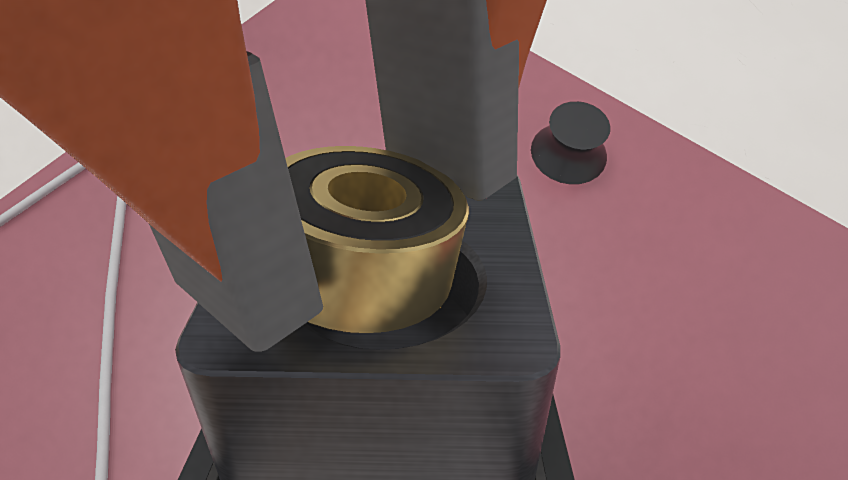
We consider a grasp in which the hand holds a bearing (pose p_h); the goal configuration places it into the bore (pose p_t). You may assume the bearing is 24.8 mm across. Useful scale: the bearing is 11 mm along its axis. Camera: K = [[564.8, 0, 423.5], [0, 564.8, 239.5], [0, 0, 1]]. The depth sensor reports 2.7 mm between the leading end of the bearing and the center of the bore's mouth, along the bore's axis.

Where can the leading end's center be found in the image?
(358, 266)

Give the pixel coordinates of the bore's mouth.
(386, 275)

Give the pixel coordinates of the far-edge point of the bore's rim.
(381, 224)

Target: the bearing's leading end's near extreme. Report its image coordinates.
(360, 332)

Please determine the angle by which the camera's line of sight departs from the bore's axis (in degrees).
51.0°

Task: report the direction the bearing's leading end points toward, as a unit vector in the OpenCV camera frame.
[-0.16, 0.82, 0.55]

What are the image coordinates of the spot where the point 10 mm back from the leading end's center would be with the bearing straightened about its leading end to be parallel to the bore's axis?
(353, 201)

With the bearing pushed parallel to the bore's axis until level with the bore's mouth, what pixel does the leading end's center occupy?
(359, 282)

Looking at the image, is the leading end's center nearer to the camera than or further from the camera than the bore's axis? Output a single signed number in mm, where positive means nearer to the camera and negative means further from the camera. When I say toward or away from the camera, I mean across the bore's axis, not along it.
1.1

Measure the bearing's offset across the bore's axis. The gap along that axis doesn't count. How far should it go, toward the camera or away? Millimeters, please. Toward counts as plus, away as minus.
-1.1 mm

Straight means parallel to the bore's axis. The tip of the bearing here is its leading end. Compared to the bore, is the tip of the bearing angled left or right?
Left.

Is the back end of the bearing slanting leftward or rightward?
It slants rightward.
